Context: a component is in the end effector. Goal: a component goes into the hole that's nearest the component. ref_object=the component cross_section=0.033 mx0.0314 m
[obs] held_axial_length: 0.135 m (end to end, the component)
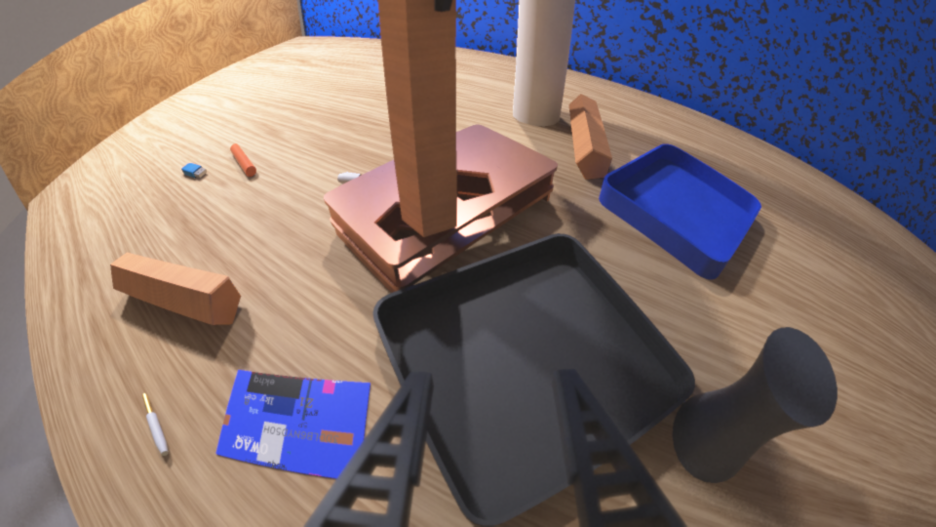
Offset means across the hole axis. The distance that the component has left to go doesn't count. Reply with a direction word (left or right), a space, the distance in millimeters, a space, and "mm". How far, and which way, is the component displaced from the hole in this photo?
right 15.9 mm

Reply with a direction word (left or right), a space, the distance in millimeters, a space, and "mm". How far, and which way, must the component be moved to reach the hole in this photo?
left 15.9 mm

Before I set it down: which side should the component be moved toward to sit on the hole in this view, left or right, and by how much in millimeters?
Left, 15.9 millimeters

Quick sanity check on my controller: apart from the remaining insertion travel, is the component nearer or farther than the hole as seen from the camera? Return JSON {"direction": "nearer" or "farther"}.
{"direction": "nearer"}

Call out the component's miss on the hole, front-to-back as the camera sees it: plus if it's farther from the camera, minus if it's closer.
-8.6 mm

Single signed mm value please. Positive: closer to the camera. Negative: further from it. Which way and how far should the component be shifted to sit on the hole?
-8.6
